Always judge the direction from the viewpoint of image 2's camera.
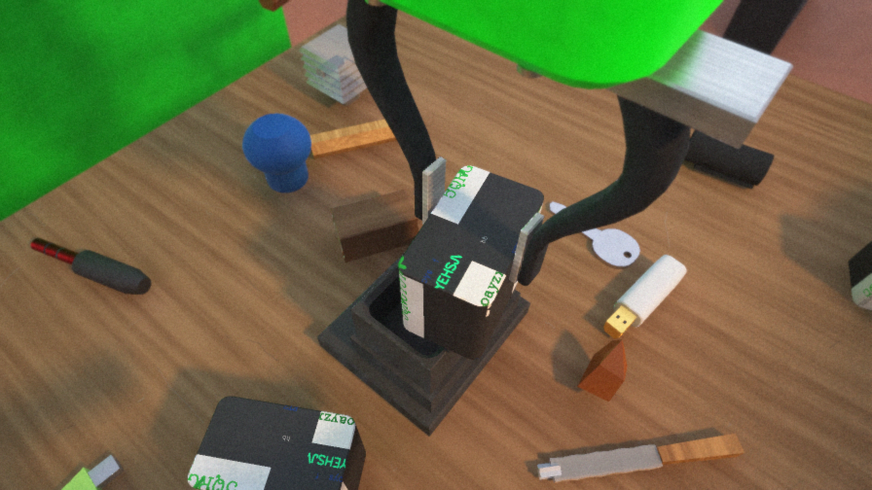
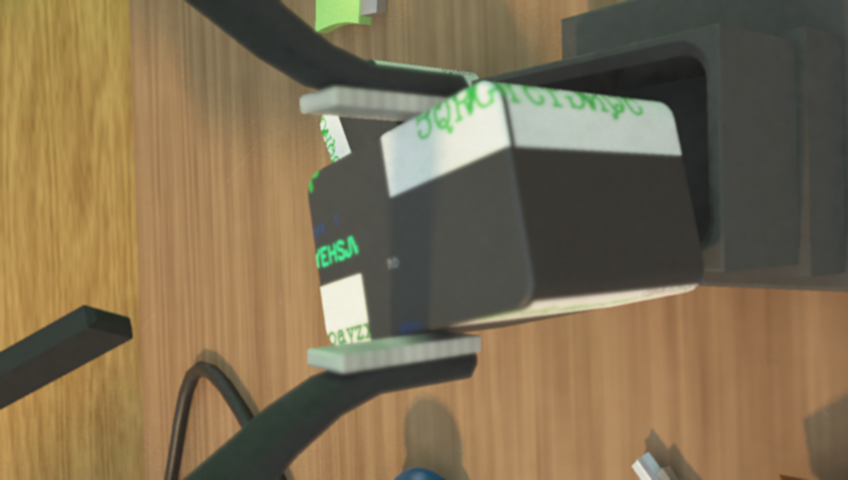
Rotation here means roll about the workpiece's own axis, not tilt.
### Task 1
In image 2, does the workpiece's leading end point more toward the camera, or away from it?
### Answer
Away
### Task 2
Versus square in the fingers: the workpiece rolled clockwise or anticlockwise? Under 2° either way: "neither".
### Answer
Anticlockwise
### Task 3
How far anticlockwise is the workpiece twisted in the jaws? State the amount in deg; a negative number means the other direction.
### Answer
12.0
